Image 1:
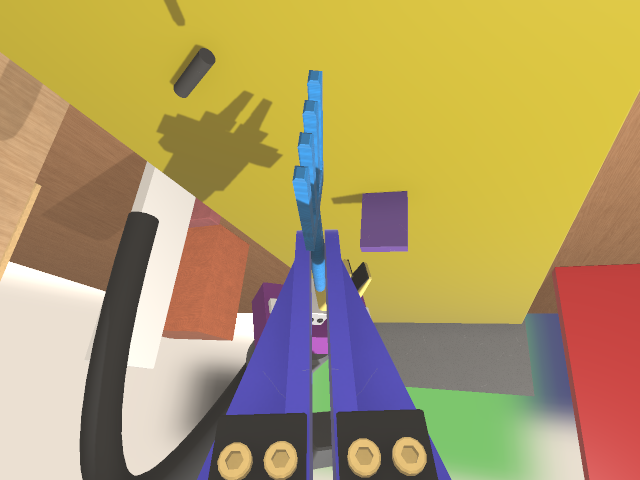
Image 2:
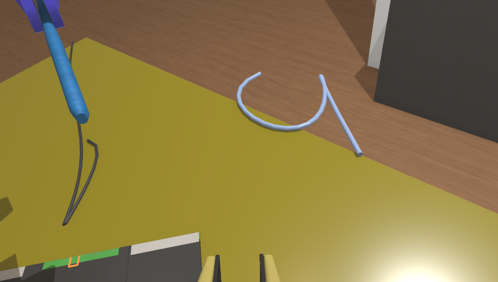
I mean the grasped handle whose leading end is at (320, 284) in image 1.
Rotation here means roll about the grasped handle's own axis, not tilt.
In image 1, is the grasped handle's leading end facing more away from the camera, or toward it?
away

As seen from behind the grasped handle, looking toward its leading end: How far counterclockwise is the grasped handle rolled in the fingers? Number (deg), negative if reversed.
-8

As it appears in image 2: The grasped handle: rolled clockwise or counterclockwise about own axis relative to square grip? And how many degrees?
counterclockwise, 8°

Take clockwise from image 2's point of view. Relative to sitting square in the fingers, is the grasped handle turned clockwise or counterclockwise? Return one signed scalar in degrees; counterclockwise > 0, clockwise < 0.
8

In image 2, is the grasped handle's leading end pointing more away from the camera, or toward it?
toward
